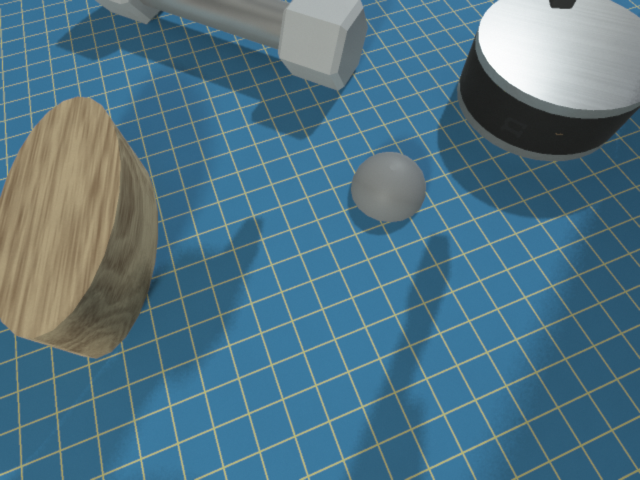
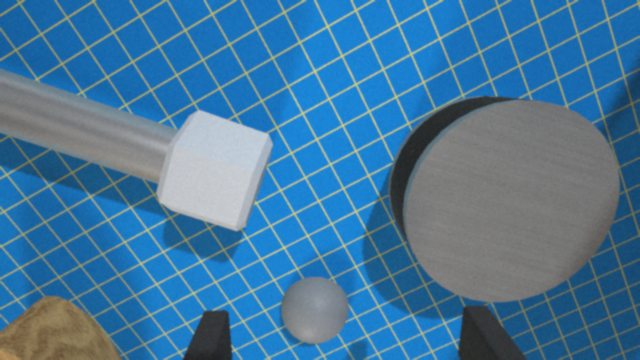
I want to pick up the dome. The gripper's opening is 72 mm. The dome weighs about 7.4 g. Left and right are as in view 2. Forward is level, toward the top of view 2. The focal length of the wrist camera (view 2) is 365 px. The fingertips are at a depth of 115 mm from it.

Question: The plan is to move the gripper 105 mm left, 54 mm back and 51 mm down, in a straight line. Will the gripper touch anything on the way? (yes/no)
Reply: yes

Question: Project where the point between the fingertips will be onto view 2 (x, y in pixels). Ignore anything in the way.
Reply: (117, 359)

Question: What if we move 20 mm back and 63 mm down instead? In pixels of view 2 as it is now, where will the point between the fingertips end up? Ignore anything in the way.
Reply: (333, 279)

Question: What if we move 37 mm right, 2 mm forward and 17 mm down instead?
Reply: (444, 294)
